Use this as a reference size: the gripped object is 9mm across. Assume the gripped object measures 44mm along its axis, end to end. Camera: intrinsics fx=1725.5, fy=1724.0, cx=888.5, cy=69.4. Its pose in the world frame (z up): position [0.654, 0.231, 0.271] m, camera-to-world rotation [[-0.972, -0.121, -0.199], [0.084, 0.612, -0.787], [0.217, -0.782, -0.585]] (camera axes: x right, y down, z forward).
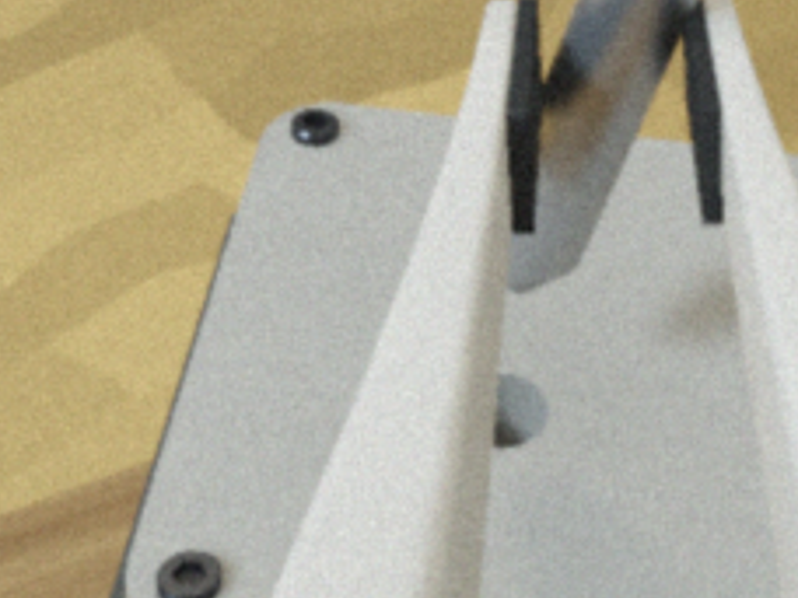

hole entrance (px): (499, 410)
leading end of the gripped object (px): (517, 282)
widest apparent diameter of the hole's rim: 100 px
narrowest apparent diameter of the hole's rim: 75 px
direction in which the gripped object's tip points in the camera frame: [-0.40, 0.74, 0.53]
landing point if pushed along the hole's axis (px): (499, 418)
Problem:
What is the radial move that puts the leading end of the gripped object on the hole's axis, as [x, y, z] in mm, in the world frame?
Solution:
[0.1, -1.1, 0.0]
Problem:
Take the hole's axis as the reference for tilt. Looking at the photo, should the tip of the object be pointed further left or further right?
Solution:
It should be pointed further right.
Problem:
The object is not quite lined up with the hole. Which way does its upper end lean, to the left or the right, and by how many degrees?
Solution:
To the right, 11°
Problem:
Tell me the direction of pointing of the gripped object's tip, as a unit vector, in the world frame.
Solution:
[0.19, 0.00, -0.98]
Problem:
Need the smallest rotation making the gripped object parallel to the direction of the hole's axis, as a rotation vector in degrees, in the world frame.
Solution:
[0, 11, 0]
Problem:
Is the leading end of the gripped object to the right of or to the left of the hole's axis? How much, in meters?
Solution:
right, 0.0001 m
